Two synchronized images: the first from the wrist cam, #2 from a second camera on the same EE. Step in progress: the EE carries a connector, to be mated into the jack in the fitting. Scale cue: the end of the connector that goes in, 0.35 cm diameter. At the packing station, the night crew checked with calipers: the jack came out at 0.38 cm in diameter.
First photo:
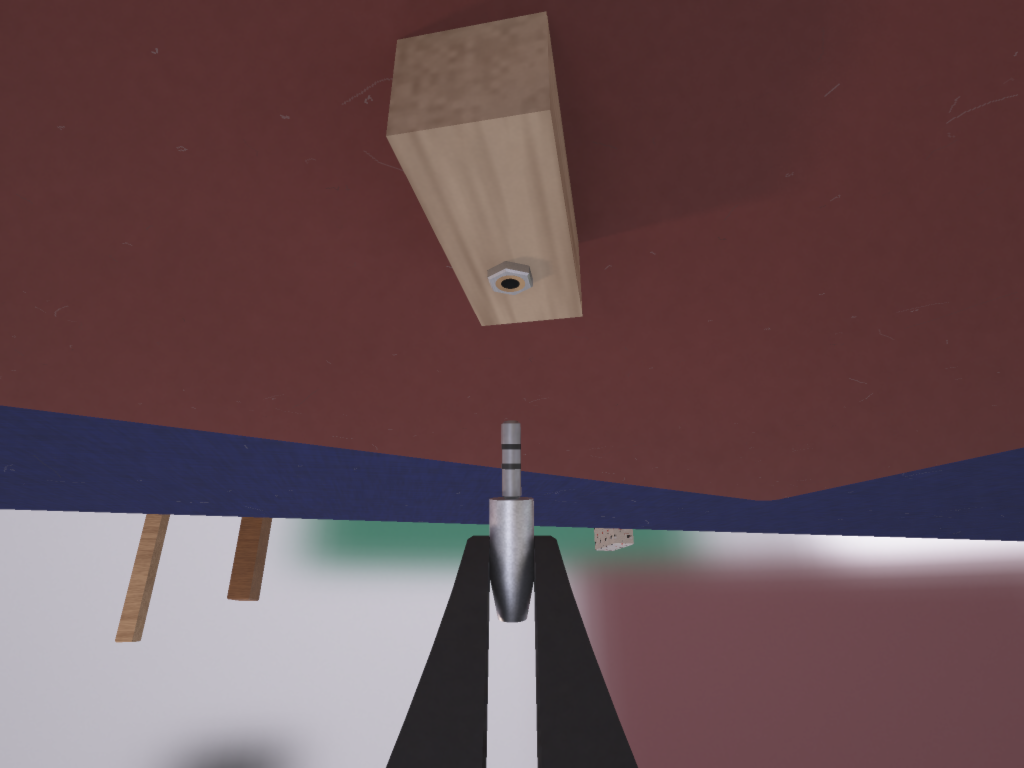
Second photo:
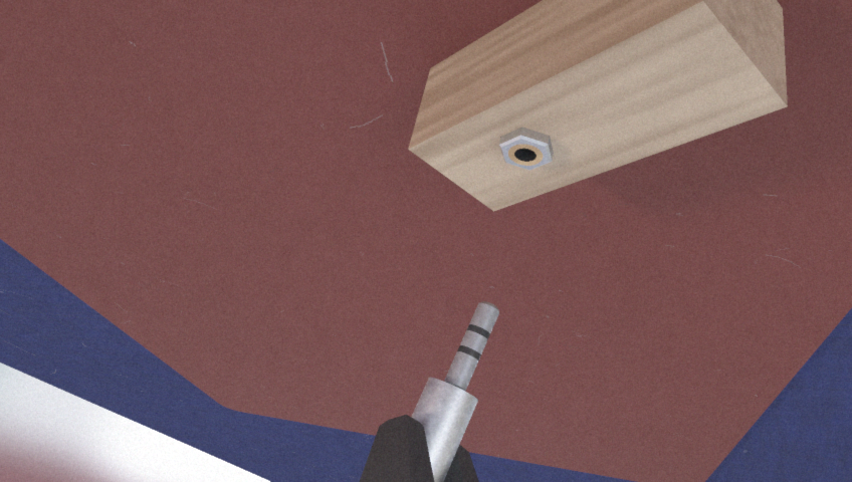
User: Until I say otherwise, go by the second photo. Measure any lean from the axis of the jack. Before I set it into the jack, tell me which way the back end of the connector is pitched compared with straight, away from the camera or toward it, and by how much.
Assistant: Away from the camera by 10°

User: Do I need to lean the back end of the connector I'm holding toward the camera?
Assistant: Yes.

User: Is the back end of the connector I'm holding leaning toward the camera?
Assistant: No.

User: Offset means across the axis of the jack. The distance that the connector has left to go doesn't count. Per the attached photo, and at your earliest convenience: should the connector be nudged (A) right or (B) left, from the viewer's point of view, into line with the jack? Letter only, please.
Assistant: A

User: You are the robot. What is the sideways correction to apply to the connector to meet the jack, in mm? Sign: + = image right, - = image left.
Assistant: +1.3 mm

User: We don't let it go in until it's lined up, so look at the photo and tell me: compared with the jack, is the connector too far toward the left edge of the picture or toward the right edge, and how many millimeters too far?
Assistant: Toward the left edge, 1.3 mm

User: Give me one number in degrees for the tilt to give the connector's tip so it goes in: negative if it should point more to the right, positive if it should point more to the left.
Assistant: +13°

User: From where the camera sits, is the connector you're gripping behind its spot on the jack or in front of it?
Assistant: Behind

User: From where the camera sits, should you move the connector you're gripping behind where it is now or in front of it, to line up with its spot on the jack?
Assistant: In front
